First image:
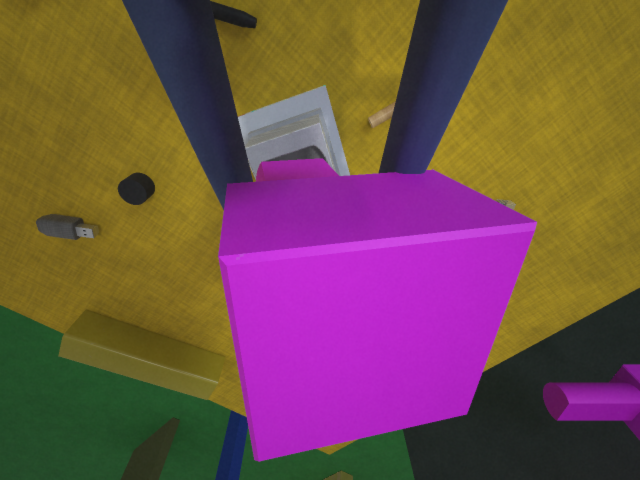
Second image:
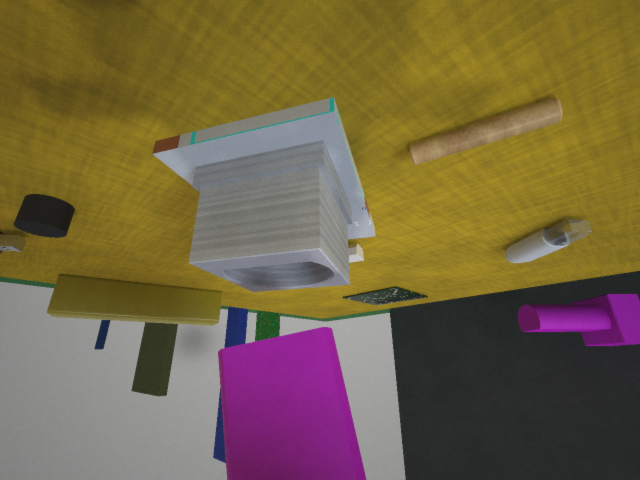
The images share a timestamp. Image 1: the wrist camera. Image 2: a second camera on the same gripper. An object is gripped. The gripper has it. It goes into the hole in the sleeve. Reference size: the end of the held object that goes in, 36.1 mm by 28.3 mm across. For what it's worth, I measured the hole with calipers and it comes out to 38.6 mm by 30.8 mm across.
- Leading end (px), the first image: (293, 180)
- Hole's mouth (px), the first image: (294, 173)
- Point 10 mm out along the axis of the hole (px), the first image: (293, 180)
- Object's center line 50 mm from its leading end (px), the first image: (313, 223)
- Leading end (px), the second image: (277, 341)
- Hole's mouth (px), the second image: (278, 275)
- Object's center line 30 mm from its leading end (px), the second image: (293, 453)
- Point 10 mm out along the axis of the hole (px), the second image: (277, 303)
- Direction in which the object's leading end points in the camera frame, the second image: [-0.21, -0.88, 0.42]
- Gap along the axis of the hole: 23 mm
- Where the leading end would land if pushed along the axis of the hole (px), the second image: (279, 272)
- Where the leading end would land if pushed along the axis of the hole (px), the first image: (295, 166)
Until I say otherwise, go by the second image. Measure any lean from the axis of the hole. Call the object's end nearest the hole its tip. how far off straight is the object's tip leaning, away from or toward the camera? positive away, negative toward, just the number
+4°
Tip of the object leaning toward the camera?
No
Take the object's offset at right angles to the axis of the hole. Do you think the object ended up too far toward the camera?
Yes
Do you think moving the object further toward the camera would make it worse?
Yes
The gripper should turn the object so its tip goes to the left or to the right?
So the tip goes to the right.
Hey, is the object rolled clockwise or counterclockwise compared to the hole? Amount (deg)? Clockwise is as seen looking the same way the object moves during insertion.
Clockwise, 18 degrees
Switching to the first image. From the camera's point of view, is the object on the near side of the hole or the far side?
The near side.
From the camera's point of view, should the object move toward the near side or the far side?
Toward the far side.
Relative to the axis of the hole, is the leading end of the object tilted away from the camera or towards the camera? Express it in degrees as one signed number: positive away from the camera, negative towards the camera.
5
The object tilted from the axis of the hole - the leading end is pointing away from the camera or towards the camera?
Away
